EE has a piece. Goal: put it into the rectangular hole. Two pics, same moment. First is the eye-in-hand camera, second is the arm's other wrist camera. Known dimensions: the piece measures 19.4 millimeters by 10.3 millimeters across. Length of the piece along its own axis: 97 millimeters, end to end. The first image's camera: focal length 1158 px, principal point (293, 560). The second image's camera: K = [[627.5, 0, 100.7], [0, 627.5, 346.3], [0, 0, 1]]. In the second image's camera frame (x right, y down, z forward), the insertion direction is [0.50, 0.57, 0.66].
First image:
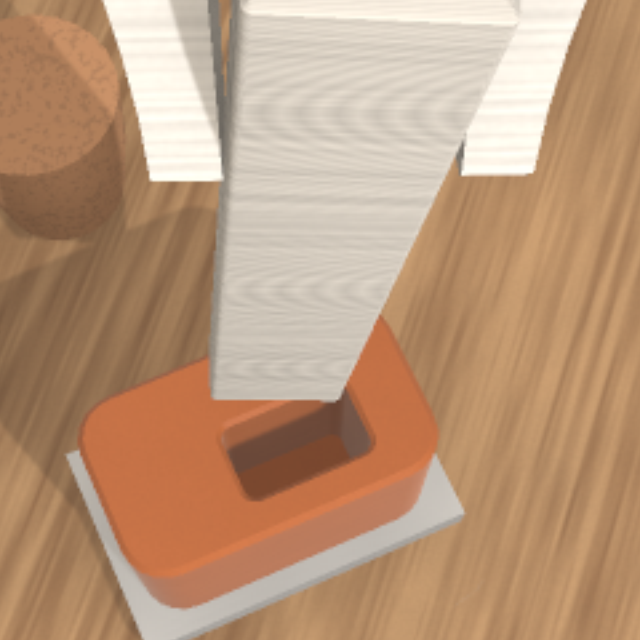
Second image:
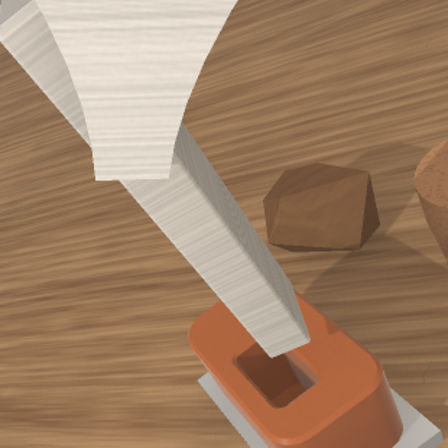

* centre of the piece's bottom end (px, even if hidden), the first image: (274, 369)
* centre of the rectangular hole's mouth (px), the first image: (295, 438)
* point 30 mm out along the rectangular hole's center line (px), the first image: (294, 366)
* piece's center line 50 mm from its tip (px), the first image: (309, 230)
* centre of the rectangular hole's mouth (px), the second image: (273, 367)
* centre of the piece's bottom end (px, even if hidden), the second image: (281, 320)
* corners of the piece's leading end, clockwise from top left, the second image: (257, 300), (288, 286), (308, 342), (274, 356)
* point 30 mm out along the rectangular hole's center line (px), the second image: (232, 295)
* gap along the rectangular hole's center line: 0.0126 m
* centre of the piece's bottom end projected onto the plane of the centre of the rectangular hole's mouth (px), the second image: (296, 349)
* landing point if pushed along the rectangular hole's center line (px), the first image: (276, 398)
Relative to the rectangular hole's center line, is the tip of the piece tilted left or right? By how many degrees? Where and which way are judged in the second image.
right, 6.0°
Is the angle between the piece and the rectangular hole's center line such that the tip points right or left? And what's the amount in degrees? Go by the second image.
right, 6.0°
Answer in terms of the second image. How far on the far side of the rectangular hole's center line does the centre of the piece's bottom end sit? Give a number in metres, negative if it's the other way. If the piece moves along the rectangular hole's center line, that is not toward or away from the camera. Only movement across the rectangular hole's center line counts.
0.0018
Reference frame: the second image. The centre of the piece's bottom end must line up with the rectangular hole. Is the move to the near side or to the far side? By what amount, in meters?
near side, 0.0018 m
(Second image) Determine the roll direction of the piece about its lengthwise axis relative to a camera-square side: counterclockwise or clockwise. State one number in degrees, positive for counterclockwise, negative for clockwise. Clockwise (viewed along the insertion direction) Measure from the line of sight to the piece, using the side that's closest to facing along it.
-15.0
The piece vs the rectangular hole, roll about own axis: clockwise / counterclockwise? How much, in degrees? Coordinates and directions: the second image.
clockwise, 22.9°
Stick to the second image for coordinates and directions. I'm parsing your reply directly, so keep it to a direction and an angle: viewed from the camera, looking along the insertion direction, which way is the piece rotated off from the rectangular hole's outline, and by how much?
clockwise 22.9°
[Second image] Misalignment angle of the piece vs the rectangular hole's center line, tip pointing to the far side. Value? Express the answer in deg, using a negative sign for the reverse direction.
4.9
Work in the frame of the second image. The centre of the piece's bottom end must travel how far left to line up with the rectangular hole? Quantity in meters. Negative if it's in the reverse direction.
0.0071
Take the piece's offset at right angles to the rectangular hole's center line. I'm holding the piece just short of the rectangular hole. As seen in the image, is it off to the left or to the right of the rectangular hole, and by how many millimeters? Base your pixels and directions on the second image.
To the right, 7.1 mm
